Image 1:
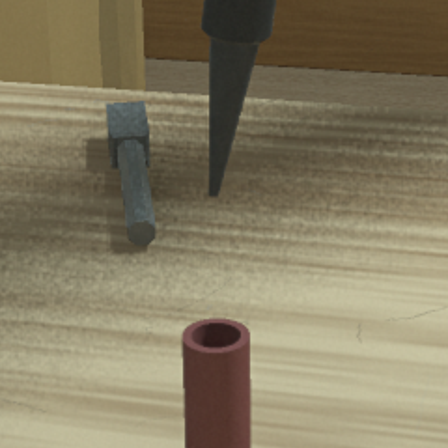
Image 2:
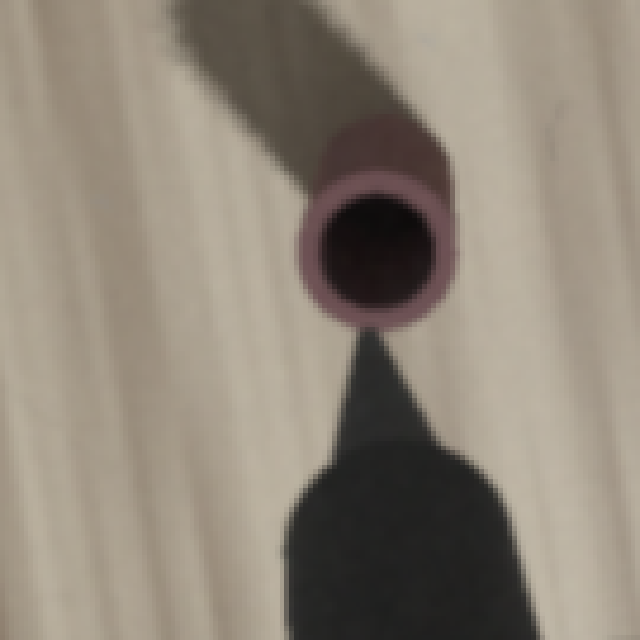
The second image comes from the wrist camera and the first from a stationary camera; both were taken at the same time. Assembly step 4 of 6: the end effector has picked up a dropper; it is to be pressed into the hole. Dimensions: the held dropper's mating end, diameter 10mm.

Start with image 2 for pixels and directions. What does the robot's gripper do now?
Swing the dropper's rear end 4 degrees left and 7 degrees up in the image, pivoting on its tip. Then guide it straight in.

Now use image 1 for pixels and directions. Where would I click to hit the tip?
[213, 195]

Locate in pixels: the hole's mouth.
[215, 335]

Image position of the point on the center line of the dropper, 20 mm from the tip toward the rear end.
[226, 102]

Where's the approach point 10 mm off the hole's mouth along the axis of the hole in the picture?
[215, 293]

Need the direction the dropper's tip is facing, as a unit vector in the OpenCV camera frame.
[-0.06, 0.85, 0.53]

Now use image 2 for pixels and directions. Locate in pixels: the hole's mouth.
[377, 252]

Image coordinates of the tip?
[368, 339]

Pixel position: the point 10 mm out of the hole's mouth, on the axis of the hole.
[374, 275]

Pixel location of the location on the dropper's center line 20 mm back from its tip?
[384, 446]

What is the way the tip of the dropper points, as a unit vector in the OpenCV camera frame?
[-0.07, -0.18, 0.98]

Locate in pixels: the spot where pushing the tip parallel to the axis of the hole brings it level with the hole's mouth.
[378, 252]

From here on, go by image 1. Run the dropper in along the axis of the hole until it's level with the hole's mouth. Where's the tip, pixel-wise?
[216, 335]
